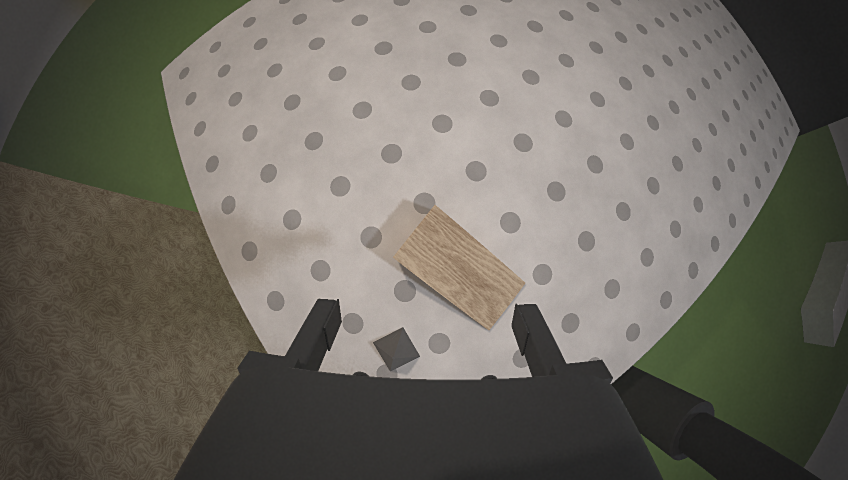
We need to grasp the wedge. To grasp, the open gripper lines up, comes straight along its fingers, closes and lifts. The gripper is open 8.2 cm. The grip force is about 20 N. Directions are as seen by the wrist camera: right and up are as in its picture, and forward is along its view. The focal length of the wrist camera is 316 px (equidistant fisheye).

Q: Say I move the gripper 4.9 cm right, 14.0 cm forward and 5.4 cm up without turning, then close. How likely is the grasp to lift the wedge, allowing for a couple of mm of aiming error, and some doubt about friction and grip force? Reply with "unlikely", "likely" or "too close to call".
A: unlikely

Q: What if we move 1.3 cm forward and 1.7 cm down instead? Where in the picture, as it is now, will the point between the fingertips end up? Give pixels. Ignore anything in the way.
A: [426, 340]

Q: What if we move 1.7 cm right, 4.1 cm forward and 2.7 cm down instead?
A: [454, 342]
